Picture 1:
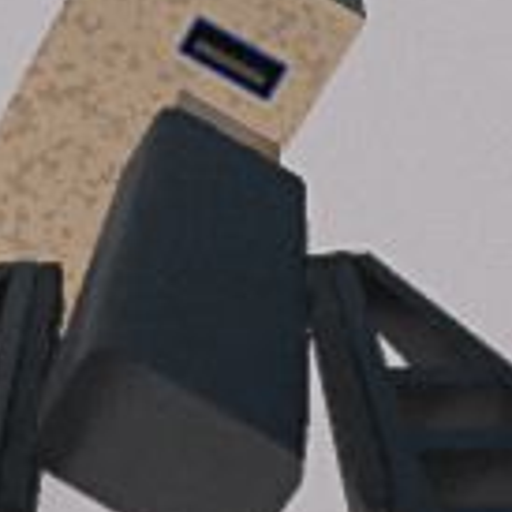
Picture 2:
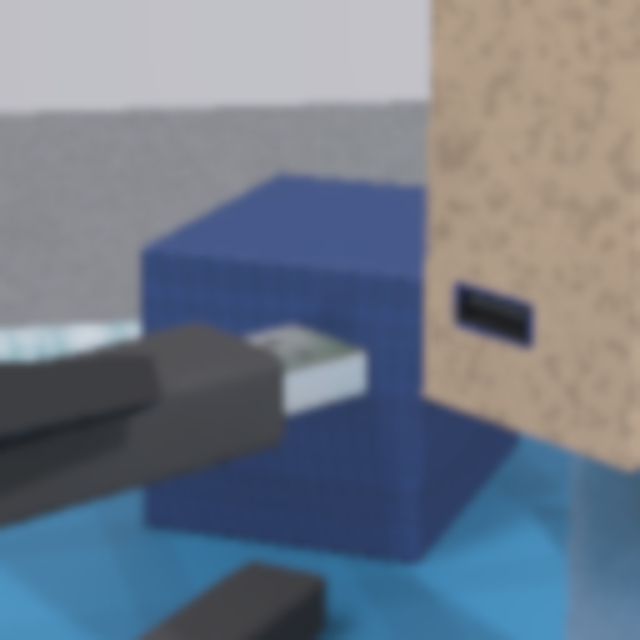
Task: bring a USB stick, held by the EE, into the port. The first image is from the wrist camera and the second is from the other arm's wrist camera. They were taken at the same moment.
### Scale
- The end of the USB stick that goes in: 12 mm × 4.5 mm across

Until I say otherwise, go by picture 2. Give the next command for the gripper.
It's lined up and straight, so slide it straight in.
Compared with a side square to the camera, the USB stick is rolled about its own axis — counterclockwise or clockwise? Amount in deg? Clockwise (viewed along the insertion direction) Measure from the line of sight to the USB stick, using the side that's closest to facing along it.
23° clockwise
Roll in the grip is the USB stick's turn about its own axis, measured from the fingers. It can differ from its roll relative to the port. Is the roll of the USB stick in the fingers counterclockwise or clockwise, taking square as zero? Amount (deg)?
31° clockwise
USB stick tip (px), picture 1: (220, 133)
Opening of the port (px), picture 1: (232, 58)
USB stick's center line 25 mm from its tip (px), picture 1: (201, 248)
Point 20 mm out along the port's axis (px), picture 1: (222, 118)
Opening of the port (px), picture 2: (493, 314)
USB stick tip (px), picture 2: (329, 358)
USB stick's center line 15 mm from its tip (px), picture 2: (215, 388)
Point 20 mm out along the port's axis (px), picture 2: (360, 350)
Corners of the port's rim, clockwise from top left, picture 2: (456, 283), (531, 306), (530, 347), (456, 322)
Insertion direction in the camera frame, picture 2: [0.69, -0.09, 0.71]
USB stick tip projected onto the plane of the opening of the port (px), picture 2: (492, 314)
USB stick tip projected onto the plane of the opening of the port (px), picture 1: (233, 59)
